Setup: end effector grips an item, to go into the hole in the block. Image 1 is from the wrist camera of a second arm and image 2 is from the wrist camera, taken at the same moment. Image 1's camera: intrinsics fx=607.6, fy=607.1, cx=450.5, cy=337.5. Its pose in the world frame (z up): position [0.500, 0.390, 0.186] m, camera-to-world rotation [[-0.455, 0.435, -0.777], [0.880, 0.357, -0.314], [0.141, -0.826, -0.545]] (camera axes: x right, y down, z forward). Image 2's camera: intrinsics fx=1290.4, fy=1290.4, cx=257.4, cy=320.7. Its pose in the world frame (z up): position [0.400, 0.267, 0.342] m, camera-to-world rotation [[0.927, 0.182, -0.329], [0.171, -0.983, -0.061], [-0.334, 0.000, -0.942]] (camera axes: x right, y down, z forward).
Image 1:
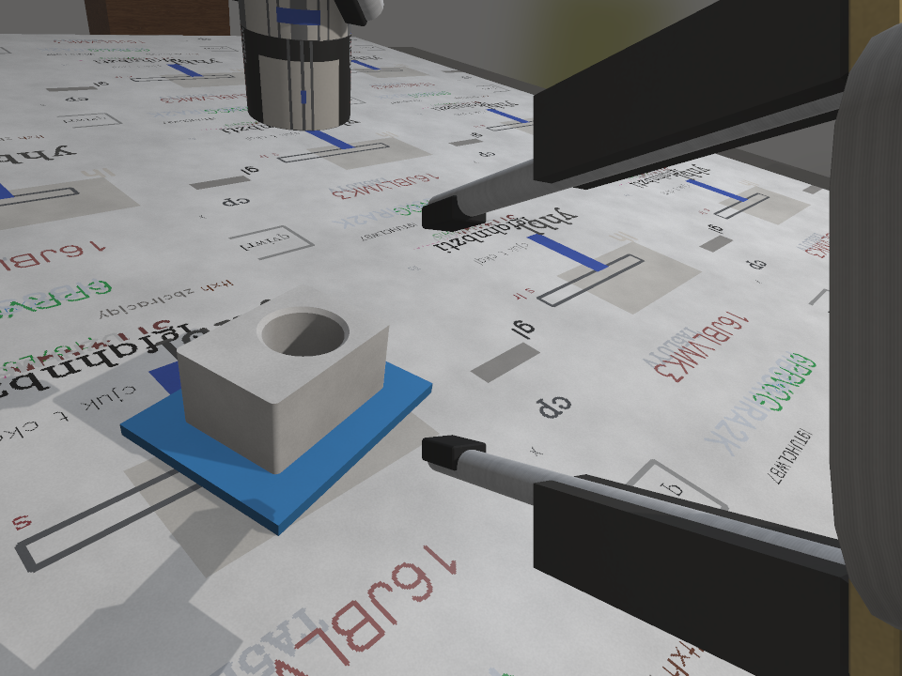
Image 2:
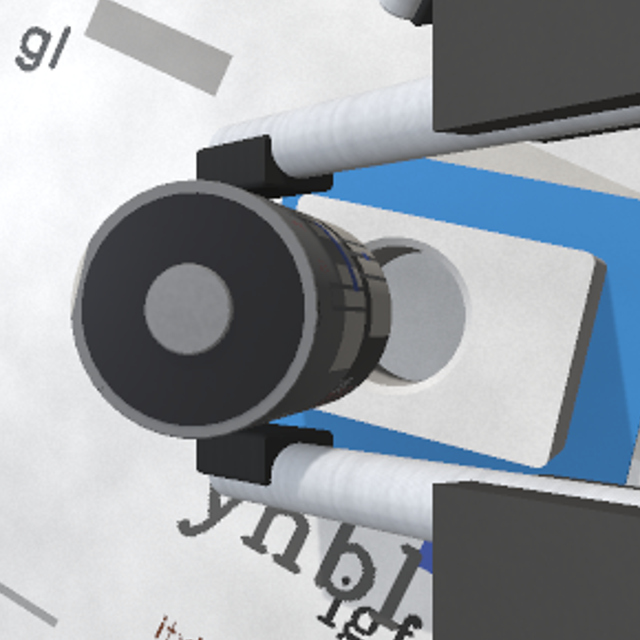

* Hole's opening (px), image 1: (303, 329)
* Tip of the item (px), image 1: (299, 113)
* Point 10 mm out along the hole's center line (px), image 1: (303, 309)
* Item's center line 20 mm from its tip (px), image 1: (297, 48)
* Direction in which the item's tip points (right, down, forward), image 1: [-0.12, 0.78, 0.61]
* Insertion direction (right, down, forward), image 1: [-0.14, 0.83, 0.55]
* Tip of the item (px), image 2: (297, 313)
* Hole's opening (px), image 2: (393, 316)
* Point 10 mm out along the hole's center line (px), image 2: (383, 316)
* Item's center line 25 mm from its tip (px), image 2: (261, 311)
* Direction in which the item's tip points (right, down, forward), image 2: [0.25, 0.00, 0.97]
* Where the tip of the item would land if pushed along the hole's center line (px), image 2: (412, 315)
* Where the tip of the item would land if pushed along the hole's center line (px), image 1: (298, 335)

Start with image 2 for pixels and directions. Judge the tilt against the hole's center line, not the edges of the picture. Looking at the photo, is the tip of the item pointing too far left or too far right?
It's pointing too far left.

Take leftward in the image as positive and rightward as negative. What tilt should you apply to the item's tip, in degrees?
-5°

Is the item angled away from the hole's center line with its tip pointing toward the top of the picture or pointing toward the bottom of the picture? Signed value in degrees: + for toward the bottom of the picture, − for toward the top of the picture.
0

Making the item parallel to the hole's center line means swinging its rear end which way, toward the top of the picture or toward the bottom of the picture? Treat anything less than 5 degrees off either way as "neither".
neither

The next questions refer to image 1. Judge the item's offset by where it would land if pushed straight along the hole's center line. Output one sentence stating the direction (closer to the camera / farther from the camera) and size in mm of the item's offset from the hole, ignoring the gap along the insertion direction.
The item is 4.1 mm closer to the camera.

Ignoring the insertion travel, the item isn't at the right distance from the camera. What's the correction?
Move it farther from the camera.
